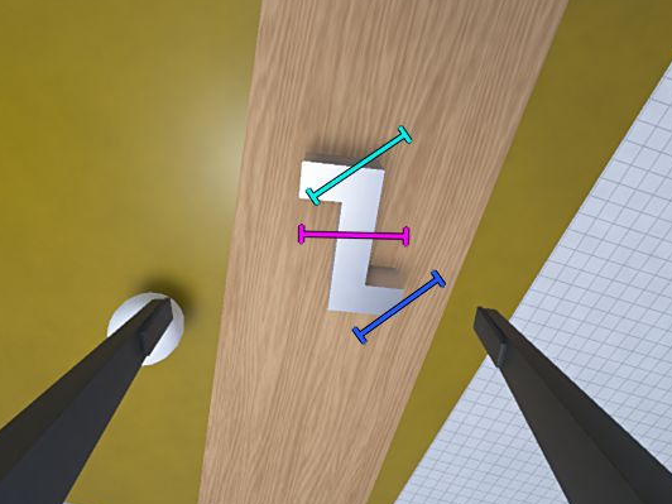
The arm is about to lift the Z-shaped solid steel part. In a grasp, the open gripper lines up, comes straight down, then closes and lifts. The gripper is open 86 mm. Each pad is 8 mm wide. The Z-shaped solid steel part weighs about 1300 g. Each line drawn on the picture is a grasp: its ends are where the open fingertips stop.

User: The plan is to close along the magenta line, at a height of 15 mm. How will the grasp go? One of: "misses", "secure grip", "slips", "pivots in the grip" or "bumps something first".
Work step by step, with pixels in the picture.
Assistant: Open fingertips: [301, 233] and [406, 236]
Way in: clear.
The fingers overlap it by 19 mm from their tips.
Width at the pads: 27 mm
Once gripped, the pads press on it about 5° from head-on.
Weight: about 1300 g
Center of mass: [352, 236], 0 mm horizontally from the middle of where it's gripped
The pads can hold that.
Answer: secure grip
